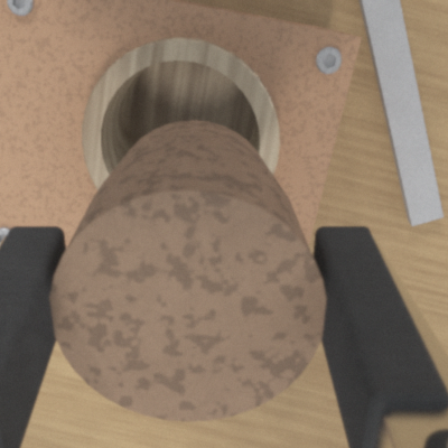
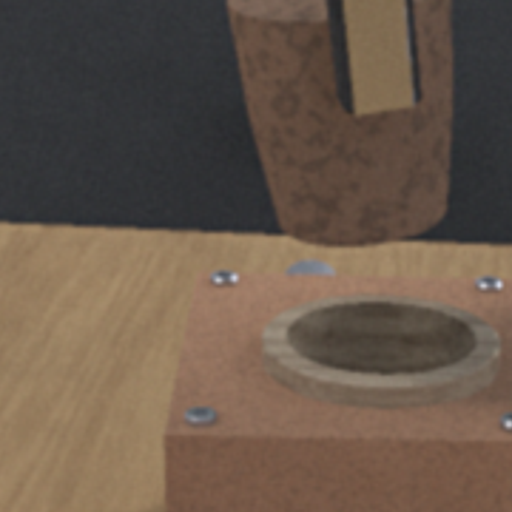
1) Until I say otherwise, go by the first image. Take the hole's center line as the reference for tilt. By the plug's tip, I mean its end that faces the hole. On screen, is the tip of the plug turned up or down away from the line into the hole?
up
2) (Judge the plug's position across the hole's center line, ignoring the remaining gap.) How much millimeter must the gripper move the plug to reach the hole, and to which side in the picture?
4.3 mm to the left
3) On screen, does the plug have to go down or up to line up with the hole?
Up
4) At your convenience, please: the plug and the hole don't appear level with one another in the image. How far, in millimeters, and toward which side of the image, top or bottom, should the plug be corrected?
Toward the top, 4.7 mm
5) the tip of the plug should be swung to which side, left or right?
right
